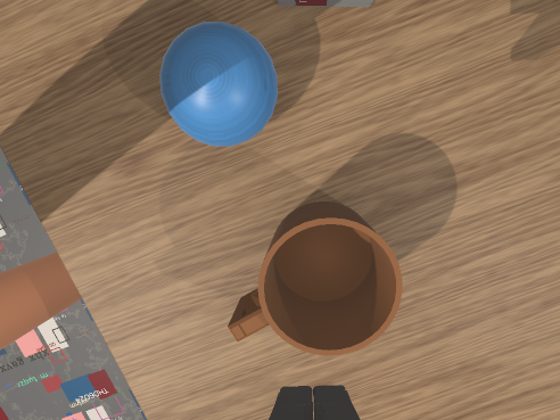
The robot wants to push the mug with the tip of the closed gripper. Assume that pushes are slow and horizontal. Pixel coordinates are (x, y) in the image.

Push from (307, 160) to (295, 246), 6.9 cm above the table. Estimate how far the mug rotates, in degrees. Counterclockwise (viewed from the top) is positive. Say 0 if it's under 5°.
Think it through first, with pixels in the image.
In the image, it goes mostly down.
The center of mass is at (318, 270). Projected to the push's height, it's at (319, 284).
The push's line passes left of the center of mass.
Pushing down, left of the center of mass, turns it counterclockwise.
Answer: 6
